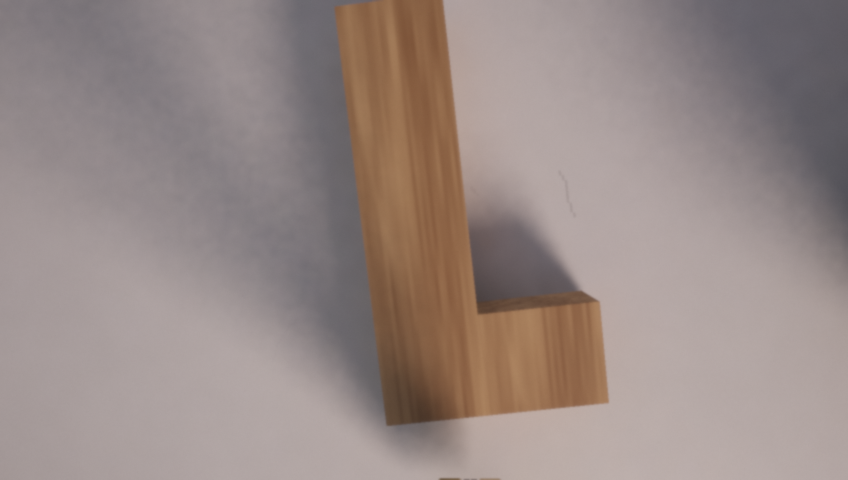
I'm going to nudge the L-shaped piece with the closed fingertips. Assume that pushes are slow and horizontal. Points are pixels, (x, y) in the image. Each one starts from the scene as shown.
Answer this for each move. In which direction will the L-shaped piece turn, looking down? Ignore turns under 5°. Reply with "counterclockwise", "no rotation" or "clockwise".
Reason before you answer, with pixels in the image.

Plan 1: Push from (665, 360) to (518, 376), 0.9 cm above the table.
Center of mass: (442, 246)
Looking along the push, its line passes 3.6 cm left of the center of mass.
Pushing on the left turns it clockwise.
Answer: clockwise

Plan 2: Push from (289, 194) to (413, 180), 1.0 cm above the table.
Center of mass: (442, 246)
Looking along the push, its line passes 1.8 cm left of the center of mass.
Pushing on the left turns it clockwise.
Answer: clockwise

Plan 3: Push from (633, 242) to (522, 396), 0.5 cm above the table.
Center of mass: (442, 246)
Looking along the push, its line passes 4.1 cm left of the center of mass.
Pushing on the left turns it clockwise.
Answer: clockwise

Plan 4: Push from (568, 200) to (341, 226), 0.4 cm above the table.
Center of mass: (442, 246)
Looking along the push, its line passes 0.8 cm right of the center of mass.
Pushing on the right turns it counterclockwise.
Answer: counterclockwise

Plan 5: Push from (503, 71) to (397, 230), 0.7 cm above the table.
Center of mass: (442, 246)
Looking along the push, its line passes 1.2 cm right of the center of mass.
Pushing on the right turns it counterclockwise.
Answer: counterclockwise

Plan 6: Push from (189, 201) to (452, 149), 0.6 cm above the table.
Center of mass: (442, 246)
Looking along the push, its line passes 2.4 cm left of the center of mass.
Pushing on the left turns it clockwise.
Answer: clockwise

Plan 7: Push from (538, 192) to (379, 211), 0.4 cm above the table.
Center of mass: (442, 246)
Looking along the push, its line passes 1.1 cm right of the center of mass.
Pushing on the right turns it counterclockwise.
Answer: counterclockwise

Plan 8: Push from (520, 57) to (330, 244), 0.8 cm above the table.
Center of mass: (442, 246)
Looking along the push, its line passes 2.1 cm right of the center of mass.
Pushing on the right turns it counterclockwise.
Answer: counterclockwise
